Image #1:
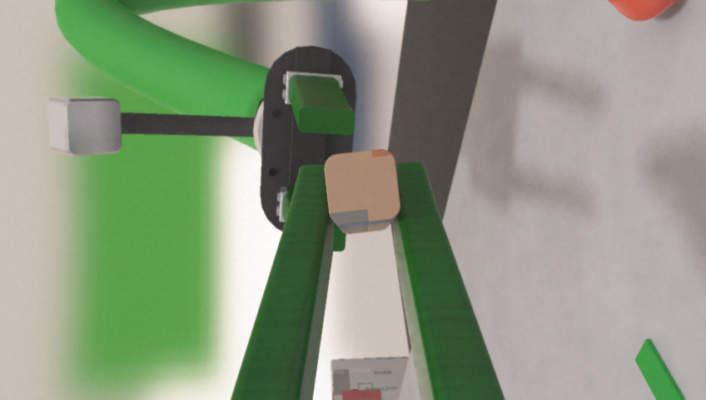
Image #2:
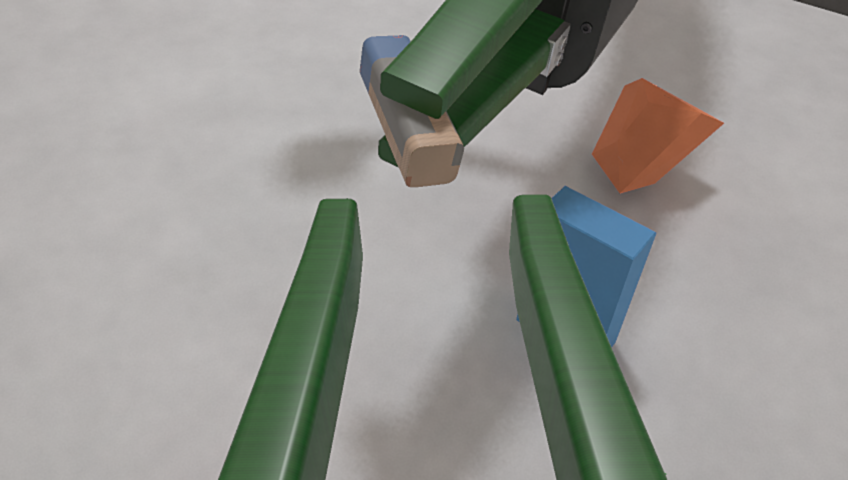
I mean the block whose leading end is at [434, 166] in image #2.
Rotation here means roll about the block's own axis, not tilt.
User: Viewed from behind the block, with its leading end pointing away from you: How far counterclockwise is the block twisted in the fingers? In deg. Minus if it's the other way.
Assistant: +5

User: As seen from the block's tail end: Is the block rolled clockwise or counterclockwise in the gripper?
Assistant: Counterclockwise
